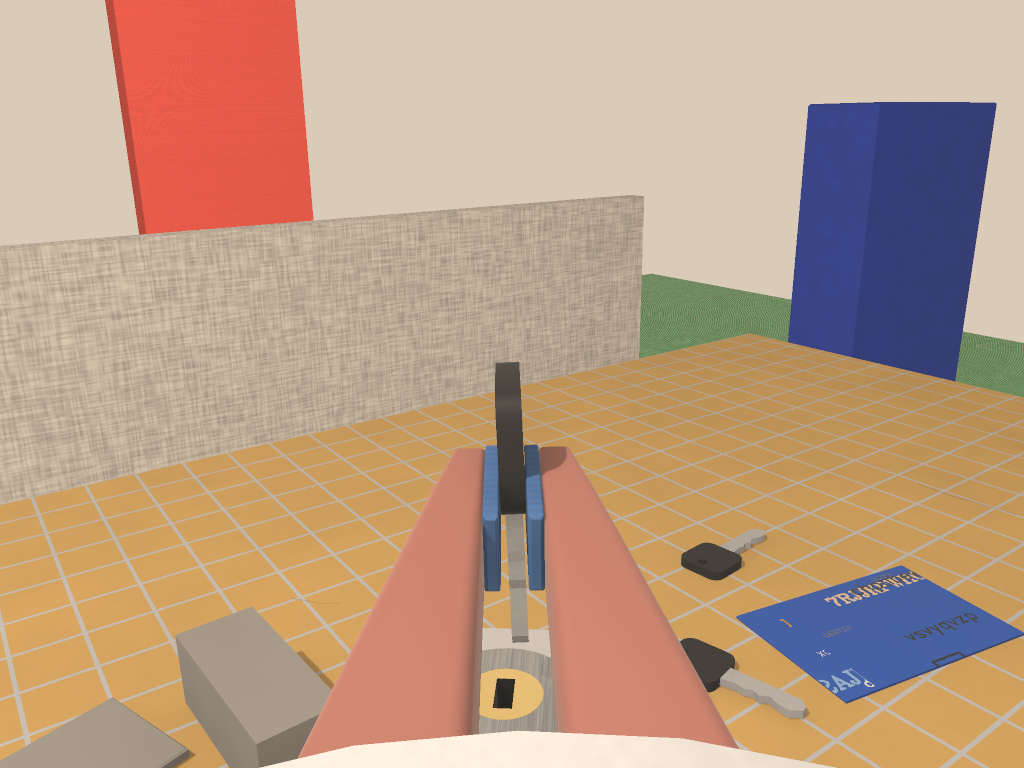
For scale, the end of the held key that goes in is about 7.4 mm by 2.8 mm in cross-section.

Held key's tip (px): (520, 638)
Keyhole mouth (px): (504, 693)
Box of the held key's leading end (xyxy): [512, 634, 528, 642]
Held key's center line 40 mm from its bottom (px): (509, 421)
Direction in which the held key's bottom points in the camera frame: [0.05, 0.94, 0.33]

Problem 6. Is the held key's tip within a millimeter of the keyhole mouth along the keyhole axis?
No
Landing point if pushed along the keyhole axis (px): (521, 682)
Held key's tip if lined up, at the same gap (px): (503, 648)

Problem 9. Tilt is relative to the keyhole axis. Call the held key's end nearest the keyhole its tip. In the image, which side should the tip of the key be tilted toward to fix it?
Left

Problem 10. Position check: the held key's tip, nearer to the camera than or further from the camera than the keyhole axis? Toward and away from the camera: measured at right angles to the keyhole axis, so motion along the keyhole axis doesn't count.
Further

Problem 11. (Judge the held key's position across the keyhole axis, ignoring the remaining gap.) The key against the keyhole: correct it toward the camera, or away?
toward the camera

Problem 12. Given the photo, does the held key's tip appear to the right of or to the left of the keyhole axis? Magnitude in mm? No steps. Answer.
Right, 2.9 mm

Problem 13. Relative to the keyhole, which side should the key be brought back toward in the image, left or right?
Left

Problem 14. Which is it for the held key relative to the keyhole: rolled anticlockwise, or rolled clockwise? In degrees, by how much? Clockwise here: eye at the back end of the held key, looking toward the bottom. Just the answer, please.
Anticlockwise, 4.7°

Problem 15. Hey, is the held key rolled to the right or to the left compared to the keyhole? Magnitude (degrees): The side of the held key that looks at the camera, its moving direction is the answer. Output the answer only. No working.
Right, 4.7°

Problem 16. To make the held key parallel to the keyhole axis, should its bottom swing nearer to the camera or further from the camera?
Nearer

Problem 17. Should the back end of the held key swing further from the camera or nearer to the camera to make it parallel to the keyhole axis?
Further
